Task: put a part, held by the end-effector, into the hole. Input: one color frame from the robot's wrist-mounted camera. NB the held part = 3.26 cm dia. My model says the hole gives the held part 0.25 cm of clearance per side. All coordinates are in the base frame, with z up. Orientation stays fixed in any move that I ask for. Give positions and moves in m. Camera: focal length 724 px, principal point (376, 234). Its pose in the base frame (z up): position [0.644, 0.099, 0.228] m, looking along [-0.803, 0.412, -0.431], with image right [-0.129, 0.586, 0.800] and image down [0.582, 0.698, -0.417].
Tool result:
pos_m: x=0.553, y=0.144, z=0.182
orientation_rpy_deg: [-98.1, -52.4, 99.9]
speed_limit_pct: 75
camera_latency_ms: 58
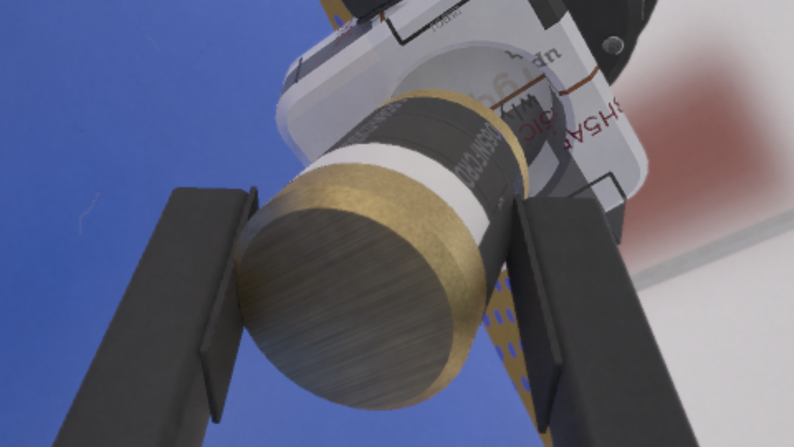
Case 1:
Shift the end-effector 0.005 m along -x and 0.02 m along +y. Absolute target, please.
x=0.548, y=0.164, z=0.182

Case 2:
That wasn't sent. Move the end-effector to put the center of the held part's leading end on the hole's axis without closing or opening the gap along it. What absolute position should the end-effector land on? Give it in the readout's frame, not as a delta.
x=0.552, y=0.149, z=0.189
